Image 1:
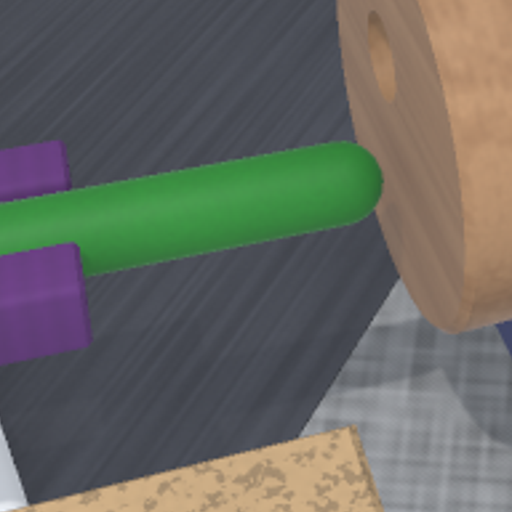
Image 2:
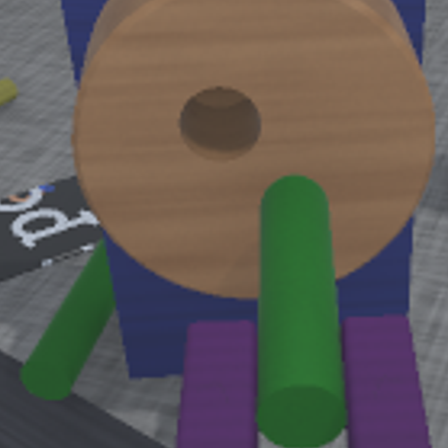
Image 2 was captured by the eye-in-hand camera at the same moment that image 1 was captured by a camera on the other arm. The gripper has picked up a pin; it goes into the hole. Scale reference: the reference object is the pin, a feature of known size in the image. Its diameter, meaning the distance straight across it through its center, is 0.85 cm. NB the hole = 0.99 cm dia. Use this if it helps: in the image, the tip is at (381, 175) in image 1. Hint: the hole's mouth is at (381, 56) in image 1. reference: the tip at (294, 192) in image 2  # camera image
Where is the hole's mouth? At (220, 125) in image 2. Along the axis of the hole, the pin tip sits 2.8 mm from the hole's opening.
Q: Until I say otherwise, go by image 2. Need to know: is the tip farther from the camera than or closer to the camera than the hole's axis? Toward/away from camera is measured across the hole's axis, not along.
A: farther

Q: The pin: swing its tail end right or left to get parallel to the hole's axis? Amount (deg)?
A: 2.9 deg right

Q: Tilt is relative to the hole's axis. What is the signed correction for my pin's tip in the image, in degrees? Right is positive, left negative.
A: -2.9°

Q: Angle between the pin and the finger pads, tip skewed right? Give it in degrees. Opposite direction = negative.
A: 0.0

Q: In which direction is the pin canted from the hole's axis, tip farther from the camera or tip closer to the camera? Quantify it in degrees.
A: 0.2 deg farther
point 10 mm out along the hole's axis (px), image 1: (287, 76)
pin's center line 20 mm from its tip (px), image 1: (184, 213)
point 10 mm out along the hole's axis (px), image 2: (221, 165)
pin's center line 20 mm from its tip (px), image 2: (297, 284)
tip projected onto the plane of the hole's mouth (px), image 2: (292, 181)
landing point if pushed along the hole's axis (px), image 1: (407, 169)

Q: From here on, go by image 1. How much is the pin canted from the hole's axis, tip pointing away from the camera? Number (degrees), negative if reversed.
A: -2.2

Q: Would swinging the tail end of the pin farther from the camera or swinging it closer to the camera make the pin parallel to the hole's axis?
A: closer
